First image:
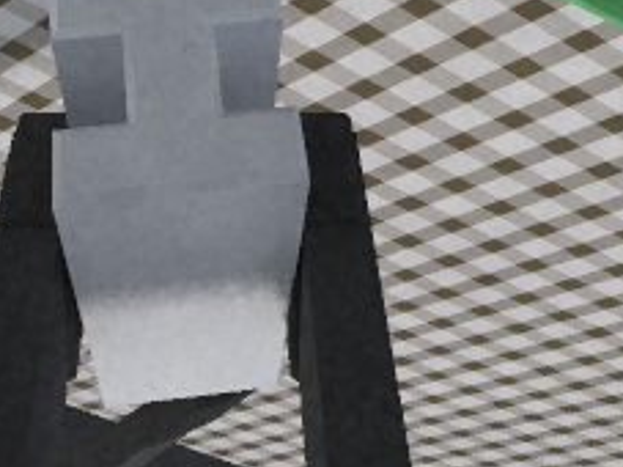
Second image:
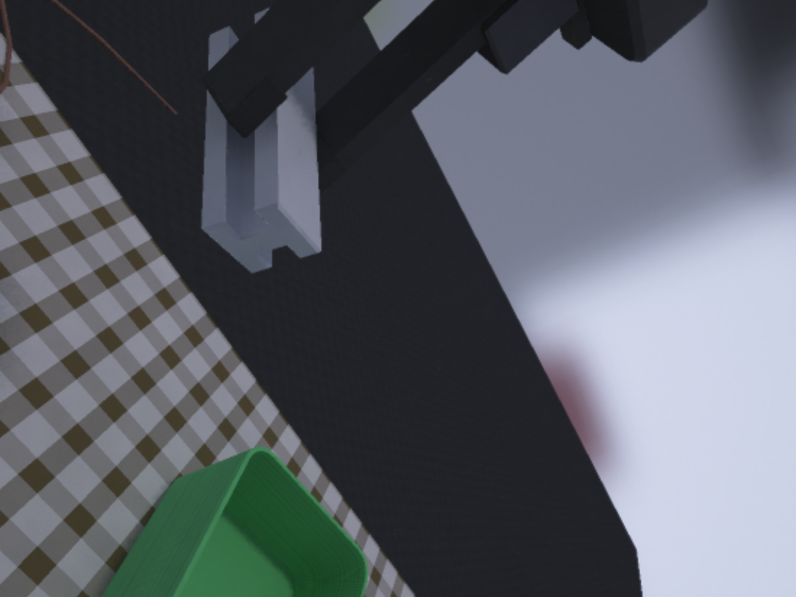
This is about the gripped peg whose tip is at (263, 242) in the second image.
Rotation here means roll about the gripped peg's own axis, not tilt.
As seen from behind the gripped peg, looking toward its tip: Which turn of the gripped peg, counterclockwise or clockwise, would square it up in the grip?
clockwise
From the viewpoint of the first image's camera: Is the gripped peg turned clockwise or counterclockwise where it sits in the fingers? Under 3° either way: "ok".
counterclockwise
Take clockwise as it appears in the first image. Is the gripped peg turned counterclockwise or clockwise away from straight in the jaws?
counterclockwise
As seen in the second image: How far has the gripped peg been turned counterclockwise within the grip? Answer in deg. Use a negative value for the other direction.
-6.1
